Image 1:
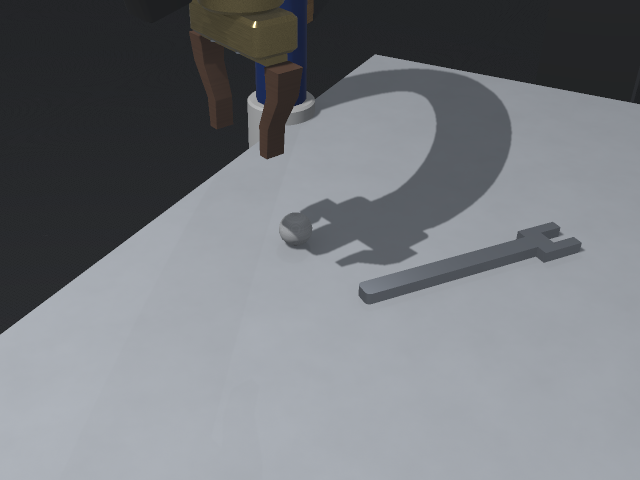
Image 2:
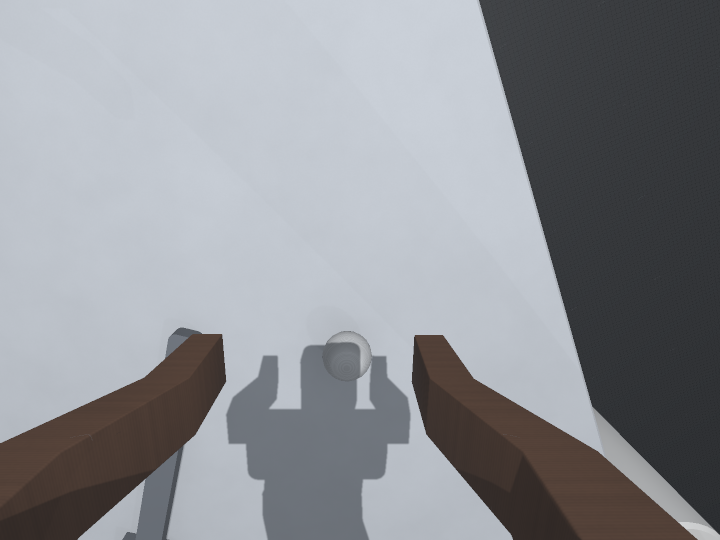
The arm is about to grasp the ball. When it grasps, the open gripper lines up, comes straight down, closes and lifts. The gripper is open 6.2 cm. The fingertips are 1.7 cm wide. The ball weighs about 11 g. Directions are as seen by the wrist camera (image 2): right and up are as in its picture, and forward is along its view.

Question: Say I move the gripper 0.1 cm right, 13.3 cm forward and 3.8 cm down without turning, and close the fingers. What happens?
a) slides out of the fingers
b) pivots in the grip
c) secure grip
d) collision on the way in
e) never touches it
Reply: c
